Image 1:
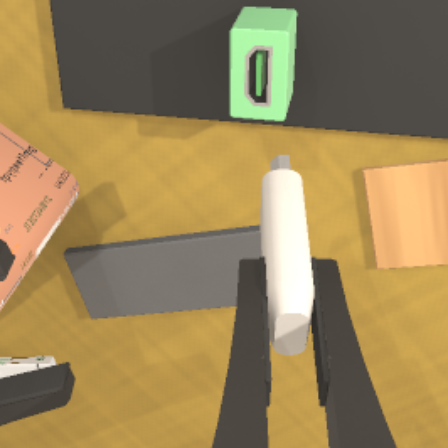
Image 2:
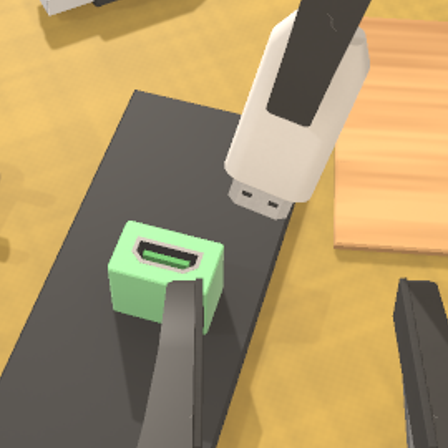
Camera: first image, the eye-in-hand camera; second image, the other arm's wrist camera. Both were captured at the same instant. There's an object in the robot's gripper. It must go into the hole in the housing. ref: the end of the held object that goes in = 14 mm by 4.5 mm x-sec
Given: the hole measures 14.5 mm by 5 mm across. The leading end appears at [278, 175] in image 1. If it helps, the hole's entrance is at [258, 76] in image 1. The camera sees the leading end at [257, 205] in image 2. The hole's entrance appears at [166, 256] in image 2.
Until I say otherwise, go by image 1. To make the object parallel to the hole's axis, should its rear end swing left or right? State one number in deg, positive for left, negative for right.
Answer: 13
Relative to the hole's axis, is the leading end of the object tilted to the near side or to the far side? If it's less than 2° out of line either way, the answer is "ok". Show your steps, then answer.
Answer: Leading end at [278, 175]
50 mm back along its center line: [290, 332]
If it were straight, that would be at [247, 296]
The difference has a component of 26.3 px to the far side
At about 3.81 px/mm, that's 26.3 / 3.81 = 6.9 mm
Its rear end leans asin(6.9 / 50) = 8° that way, so its leading end points to the near side
Answer: near side
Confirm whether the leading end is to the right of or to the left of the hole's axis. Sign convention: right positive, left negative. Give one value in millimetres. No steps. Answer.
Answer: 12.8
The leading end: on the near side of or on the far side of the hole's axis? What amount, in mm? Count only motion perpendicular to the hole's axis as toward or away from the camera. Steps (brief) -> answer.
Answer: Image 1: leading end at [278, 175], hole at [258, 76]
Image 2: leading end at [257, 205], hole at [166, 256]
Let g be the gap along the axis, d the offset away from image 1's camera, and s the offset to the right in image 1
s ≈ 12.8 mm
In image 1 it looks 20.9 mm out along the axis: 0.39 g + 0.92 d - 0.07 s = 20.9
In image 2 it looks 10.2 mm out along the axis: 0.56 g - 0.48 d + 0.68 s = 10.2
Solving: g = 16.9 mm, d = 16.5 mm
Answer: far side, 16.5 mm
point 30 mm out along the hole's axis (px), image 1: [238, 125]
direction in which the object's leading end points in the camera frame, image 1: [0.00, -0.70, 0.71]
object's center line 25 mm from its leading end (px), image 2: [290, 124]
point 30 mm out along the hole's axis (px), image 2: [161, 177]
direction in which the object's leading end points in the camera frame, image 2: [-0.24, 0.64, 0.73]
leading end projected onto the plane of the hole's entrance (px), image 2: [254, 248]
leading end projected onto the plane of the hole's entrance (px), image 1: [286, 145]
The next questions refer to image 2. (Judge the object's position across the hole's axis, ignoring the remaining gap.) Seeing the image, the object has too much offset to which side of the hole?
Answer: The right
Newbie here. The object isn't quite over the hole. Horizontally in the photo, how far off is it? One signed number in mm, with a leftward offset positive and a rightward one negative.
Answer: -20.8 mm
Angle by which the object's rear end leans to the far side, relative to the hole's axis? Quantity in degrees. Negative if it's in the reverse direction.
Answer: 7
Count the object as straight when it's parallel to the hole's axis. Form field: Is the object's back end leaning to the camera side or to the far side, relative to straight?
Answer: The back end leans 7° to the far side.
